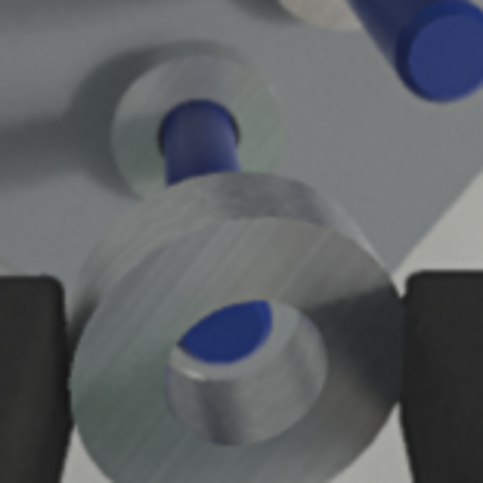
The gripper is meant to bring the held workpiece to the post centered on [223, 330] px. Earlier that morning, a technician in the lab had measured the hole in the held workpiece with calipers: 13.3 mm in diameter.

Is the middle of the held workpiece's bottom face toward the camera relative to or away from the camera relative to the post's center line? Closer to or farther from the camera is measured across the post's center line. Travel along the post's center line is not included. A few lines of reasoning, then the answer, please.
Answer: Leading end at [226, 314], post at [223, 330]
Gap along the axis ≈ 17.6 mm
Pushed straight on, it lands at [212, 214]
Its miss has a component of 115.7 px toward the camera
Scale that way ≈ 8.13 px/mm
Offset = 115.7 / 8.13 = 14.2 mm
Answer: toward
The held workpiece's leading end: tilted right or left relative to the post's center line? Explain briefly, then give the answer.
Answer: Leading end at [226, 314]
10 mm back along its center line: [251, 388]
If it were straight, that would be at [236, 391]
The difference has a component of 15.0 px right
At about 12.95 px/mm, that's 15.0 / 12.95 = 1.2 mm
Its back end leans asin(1.2 / 10) = 7° that way, so its leading end points left
Answer: left
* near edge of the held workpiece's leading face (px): [207, 173]
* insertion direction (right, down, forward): [-0.10, -0.30, 0.95]
